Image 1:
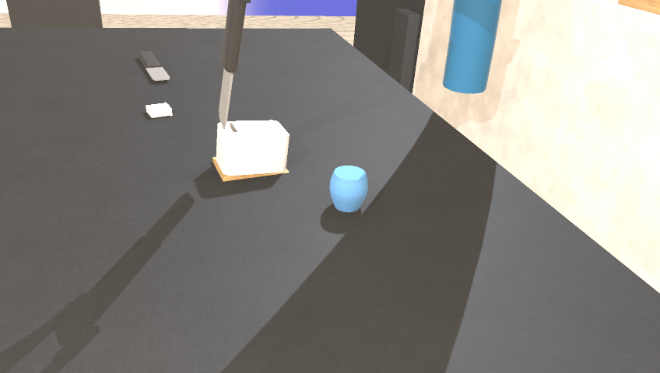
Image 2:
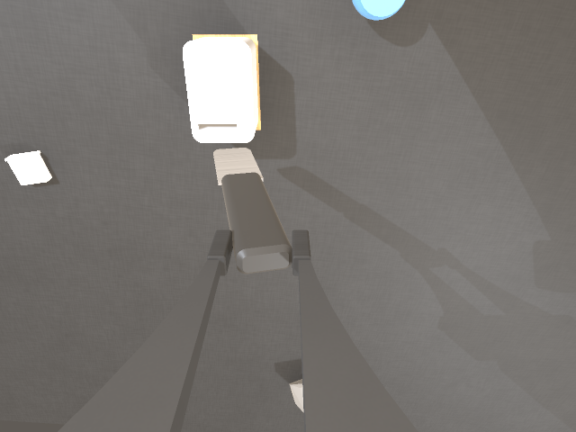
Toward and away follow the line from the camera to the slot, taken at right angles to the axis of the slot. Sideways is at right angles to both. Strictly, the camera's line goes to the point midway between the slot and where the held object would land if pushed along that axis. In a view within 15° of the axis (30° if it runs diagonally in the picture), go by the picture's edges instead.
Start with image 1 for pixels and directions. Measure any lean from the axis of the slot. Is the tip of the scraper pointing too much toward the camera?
No
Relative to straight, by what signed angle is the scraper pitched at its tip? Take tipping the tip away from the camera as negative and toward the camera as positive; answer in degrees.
-12.2°
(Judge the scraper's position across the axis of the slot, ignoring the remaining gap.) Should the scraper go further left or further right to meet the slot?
right
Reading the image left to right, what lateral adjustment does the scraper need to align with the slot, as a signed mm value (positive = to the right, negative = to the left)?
+10.3 mm
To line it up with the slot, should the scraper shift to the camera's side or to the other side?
the other side
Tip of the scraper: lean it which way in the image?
Right
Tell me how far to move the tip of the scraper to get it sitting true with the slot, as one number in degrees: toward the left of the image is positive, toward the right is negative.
-3.9°
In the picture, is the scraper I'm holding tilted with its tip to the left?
Yes
